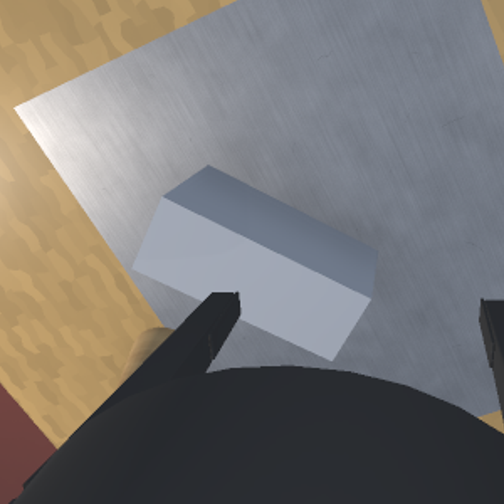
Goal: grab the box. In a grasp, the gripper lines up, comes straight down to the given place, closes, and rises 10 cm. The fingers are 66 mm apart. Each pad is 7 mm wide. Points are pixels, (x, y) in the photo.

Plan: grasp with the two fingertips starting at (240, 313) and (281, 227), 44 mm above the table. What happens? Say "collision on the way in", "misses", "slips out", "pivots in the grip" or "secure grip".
secure grip
